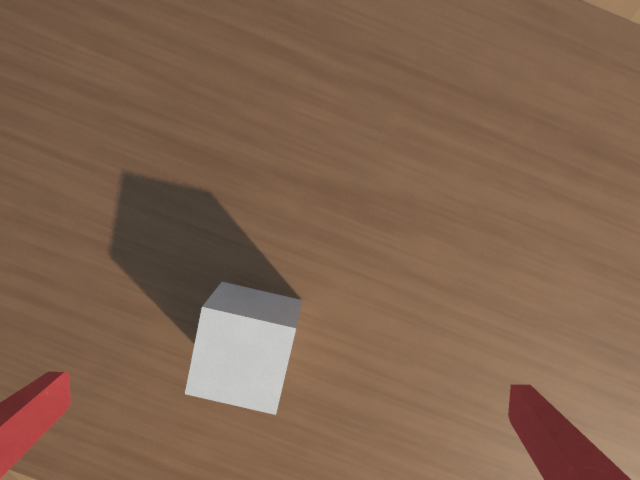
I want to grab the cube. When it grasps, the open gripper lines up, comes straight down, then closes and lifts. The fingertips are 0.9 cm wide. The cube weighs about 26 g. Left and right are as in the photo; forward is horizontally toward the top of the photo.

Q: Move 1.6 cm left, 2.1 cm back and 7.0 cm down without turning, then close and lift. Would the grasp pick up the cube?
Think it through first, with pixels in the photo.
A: Open fingertips: [122, 352] and [397, 360]
Their height above the table: 1.4 cm
Way in: clear.
The fingers overlap it by 1.7 cm from their tips.
Width at the pads: 3.1 cm
Once gripped, the pads press on it about 5° from head-on.
Weight: about 26 g
Center of mass: [247, 344], 0.5 cm horizontally from the middle of where it's gripped
The pads can hold that.
Answer: Yes.
